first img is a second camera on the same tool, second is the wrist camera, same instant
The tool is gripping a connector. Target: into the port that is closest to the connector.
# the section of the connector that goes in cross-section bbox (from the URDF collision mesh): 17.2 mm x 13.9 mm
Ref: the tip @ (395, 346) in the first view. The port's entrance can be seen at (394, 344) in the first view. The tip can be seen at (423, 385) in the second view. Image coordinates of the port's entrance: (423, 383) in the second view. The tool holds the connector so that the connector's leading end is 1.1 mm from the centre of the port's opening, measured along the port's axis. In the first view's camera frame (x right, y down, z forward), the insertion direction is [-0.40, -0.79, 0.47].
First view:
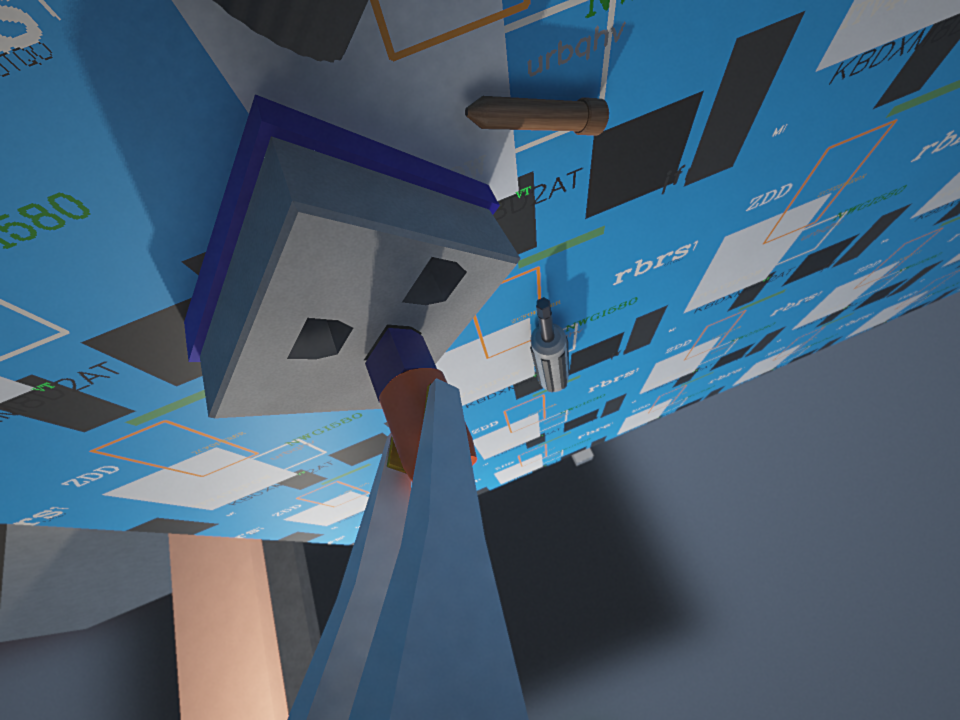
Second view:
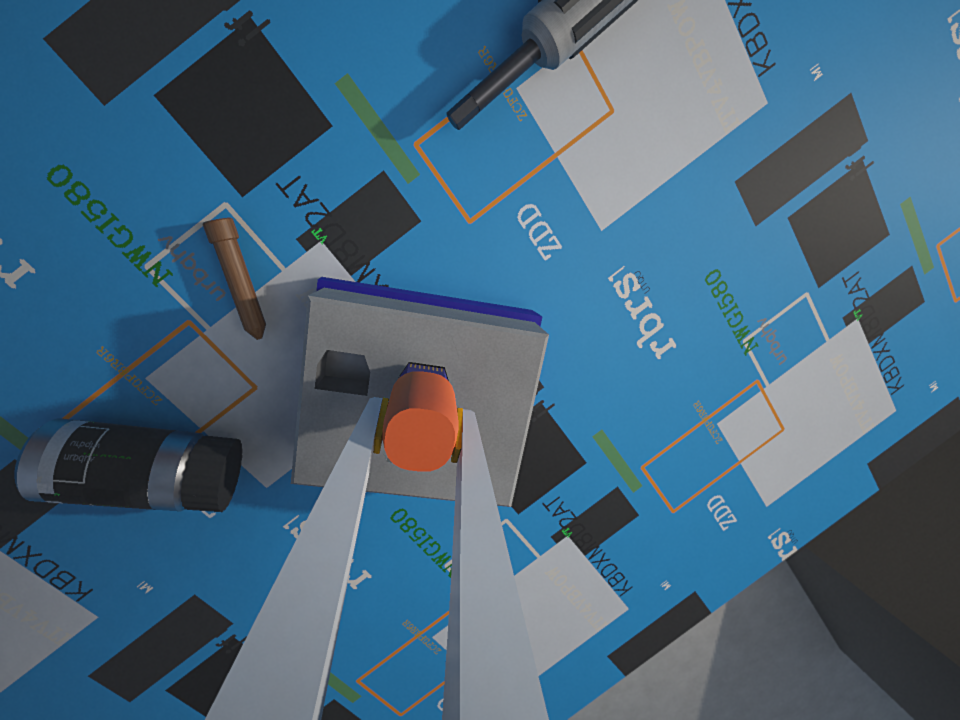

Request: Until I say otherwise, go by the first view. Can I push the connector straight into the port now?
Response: Yes. It's lined up and straight, so slide it straight in.
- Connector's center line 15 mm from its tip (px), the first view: (411, 385)
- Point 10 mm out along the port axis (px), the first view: (404, 369)
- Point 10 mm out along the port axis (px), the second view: (423, 393)
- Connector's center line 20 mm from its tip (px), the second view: (422, 406)
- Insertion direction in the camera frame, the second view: [-0.10, -0.25, 0.96]
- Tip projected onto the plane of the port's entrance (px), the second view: (423, 384)
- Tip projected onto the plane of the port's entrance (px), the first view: (394, 343)
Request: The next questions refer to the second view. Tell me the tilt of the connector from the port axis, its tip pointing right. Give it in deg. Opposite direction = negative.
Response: 0.1
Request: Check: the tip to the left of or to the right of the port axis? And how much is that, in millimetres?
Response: 0.1 mm left
